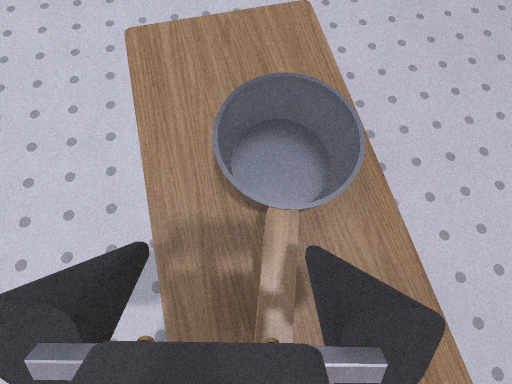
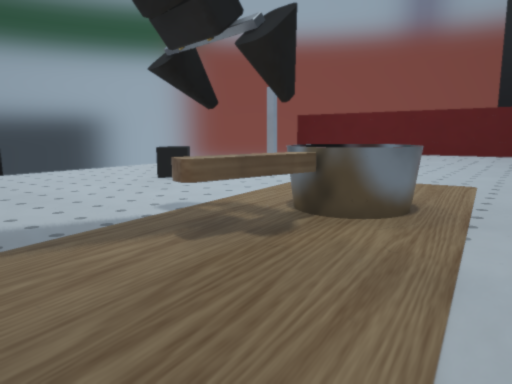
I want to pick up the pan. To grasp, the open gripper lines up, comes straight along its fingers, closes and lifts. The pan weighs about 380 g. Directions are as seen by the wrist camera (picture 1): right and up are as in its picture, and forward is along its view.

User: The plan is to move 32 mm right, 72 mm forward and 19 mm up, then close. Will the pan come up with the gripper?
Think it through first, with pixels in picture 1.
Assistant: Open fingertips: [229, 204] and [327, 206]
Their height above the table: 24 mm
Way in: clear.
The fingers overlap it by 37 mm from their tips.
Width at the pads: 35 mm
Once gripped, the pads press on it head-on.
Weight: about 380 g
Center of mass: [282, 163]
The pads can hold that.
Answer: Yes.

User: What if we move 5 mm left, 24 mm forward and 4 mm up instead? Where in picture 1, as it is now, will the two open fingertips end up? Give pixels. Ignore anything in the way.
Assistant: [157, 234] and [288, 237]

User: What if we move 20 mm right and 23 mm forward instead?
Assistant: [200, 240] and [331, 243]

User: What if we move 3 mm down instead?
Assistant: [149, 255] and [305, 259]

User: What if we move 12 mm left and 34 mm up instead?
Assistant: [125, 179] and [282, 184]

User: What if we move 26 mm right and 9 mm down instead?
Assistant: [202, 268] and [357, 271]

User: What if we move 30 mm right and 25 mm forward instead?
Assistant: [216, 239] and [346, 242]

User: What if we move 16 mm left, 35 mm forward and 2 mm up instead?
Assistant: [146, 233] and [269, 236]

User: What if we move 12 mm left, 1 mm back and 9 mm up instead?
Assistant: [124, 231] and [282, 234]
